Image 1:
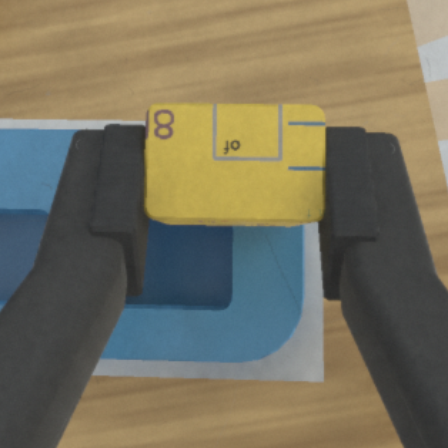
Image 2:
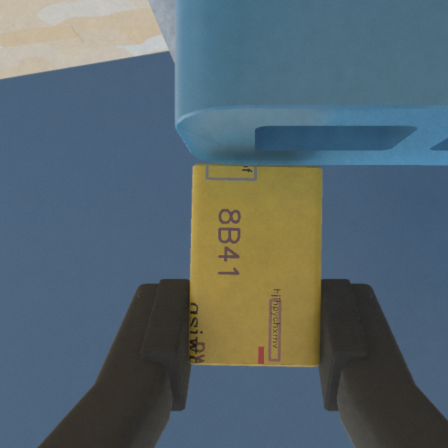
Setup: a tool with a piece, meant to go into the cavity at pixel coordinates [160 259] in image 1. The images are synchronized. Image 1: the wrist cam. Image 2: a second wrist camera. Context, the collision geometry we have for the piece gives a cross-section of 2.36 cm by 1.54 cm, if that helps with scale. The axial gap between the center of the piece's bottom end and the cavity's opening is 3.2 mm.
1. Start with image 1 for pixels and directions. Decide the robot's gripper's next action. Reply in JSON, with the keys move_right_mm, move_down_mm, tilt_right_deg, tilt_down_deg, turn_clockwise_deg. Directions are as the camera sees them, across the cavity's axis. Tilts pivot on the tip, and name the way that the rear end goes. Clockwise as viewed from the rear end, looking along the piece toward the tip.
{"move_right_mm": -12.0, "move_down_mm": 13.4, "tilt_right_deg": -1, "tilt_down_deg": -2, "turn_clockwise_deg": 0}
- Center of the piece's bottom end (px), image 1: (230, 179)
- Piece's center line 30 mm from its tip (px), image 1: (233, 165)
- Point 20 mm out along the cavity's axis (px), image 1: (150, 258)
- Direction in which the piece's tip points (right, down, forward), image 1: [0.03, 0.15, 0.99]
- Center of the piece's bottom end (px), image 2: (257, 173)
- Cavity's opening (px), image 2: (329, 139)
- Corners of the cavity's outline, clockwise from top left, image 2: (254, 125), (422, 125), (388, 150), (254, 150)
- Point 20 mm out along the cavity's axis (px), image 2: (329, 261)
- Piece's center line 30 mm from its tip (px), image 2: (254, 328)
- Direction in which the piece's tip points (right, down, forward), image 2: [0.02, -1.00, 0.04]
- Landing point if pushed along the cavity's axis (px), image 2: (257, 156)
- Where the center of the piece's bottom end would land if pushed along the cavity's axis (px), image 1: (230, 181)
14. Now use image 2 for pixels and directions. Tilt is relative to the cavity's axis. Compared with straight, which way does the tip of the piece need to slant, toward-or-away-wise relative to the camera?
Toward the camera
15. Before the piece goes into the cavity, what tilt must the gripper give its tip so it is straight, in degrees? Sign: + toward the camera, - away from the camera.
+2°
